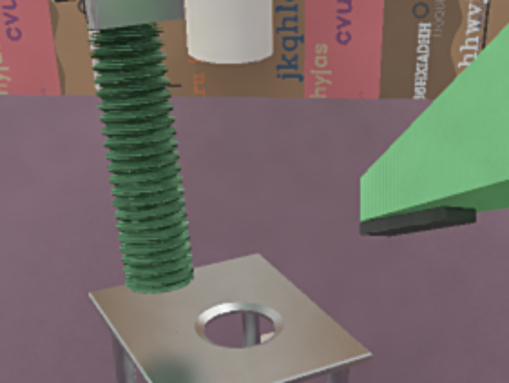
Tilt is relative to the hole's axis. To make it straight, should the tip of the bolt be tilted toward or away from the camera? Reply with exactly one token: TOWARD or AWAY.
AWAY

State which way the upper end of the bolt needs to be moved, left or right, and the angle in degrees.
Right, 3 degrees

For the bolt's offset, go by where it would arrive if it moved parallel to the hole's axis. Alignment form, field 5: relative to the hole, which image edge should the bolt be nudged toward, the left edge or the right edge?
Right edge
